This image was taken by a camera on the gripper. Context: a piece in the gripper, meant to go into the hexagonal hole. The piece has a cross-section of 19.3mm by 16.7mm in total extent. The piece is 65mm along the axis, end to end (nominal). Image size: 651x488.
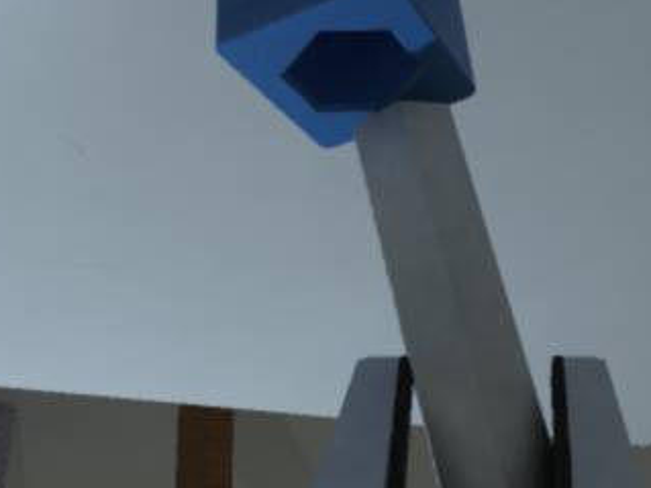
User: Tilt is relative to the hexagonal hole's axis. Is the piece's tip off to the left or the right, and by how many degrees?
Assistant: The left, 7°
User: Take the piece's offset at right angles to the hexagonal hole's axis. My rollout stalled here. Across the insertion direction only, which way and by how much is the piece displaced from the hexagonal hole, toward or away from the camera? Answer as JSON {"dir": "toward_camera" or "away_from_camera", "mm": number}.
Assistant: {"dir": "away_from_camera", "mm": 11.0}
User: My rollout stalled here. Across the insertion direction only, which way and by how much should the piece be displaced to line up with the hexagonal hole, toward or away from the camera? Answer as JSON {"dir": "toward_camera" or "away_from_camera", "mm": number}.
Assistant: {"dir": "toward_camera", "mm": 11.0}
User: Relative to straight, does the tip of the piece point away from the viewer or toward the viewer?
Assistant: toward
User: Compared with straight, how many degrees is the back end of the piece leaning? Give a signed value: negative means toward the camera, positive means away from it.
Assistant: +7°
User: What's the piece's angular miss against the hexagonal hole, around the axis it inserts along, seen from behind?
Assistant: 23 degrees clockwise
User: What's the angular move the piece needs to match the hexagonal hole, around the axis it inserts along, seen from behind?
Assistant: 23 degrees counterclockwise
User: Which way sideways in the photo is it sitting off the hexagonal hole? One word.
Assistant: right
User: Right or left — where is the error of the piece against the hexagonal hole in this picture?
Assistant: Right
